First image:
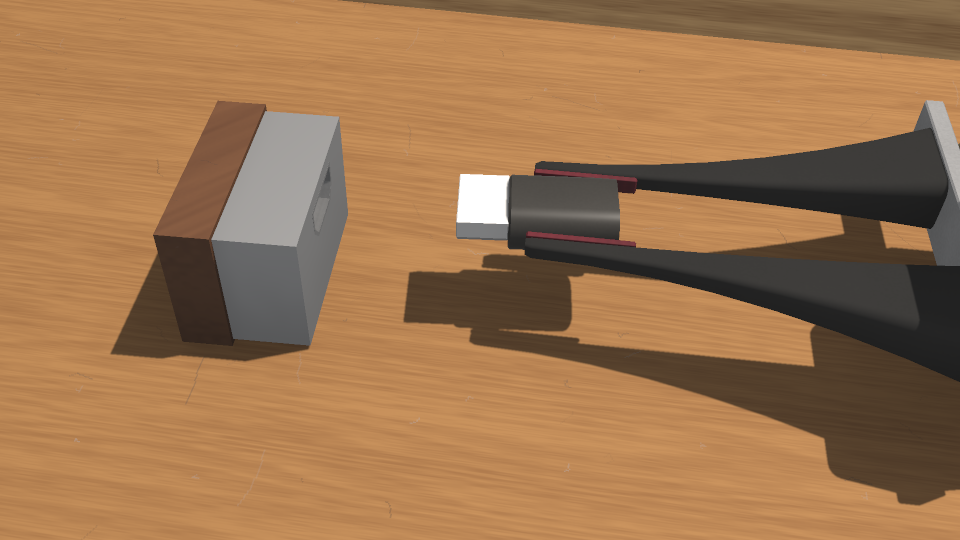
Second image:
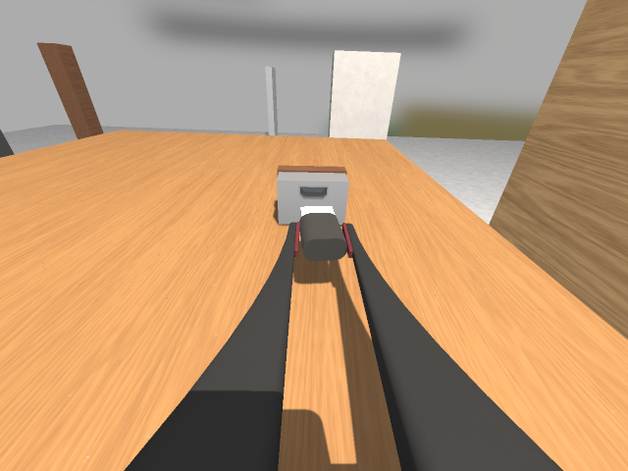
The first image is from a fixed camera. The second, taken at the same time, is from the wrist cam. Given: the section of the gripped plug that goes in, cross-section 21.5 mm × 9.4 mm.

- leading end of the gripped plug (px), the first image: (457, 209)
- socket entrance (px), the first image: (322, 202)
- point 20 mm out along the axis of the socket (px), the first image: (389, 207)
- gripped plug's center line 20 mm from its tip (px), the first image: (526, 212)
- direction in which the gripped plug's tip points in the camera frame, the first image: [-1.00, -0.04, 0.01]
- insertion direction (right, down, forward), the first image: [-1.00, -0.08, 0.06]
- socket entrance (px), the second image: (313, 192)
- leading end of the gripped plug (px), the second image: (316, 212)
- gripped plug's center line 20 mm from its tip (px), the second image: (319, 226)
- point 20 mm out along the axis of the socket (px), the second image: (314, 202)
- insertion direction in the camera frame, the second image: [-0.04, -0.52, 0.86]
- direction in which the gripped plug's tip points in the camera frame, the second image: [-0.10, -0.51, 0.85]
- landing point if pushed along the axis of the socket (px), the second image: (313, 191)
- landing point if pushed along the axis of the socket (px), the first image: (322, 198)

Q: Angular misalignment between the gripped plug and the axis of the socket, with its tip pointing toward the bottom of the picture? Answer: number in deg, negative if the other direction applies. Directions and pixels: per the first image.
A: 2

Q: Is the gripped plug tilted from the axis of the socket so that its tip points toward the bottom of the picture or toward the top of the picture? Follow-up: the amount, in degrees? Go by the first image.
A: 2° down

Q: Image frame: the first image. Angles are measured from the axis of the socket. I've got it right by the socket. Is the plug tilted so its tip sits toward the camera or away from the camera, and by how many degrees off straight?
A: Tip toward the camera, 3°

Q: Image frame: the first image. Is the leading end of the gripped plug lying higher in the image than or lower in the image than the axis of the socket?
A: higher

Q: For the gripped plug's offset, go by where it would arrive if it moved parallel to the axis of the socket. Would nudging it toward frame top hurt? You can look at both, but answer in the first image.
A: Yes

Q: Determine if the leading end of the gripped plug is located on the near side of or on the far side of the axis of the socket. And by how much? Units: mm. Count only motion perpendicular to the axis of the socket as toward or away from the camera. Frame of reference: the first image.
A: 1 mm to the near side
